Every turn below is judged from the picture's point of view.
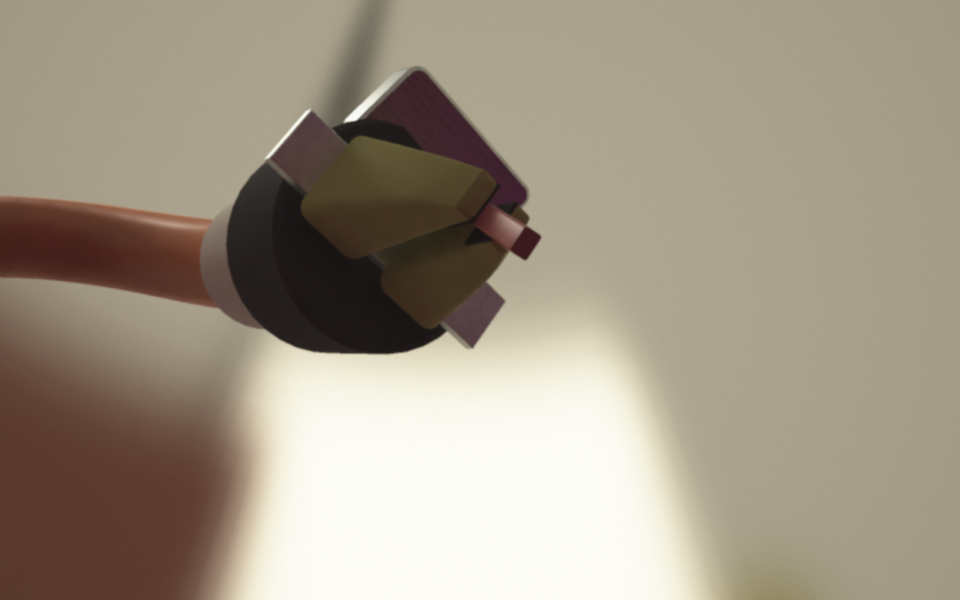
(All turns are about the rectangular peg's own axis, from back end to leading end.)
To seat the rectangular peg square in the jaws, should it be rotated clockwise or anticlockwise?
Clockwise

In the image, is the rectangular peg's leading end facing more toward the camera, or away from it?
Toward

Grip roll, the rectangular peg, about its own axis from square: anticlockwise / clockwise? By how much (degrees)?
11.6 degrees anticlockwise
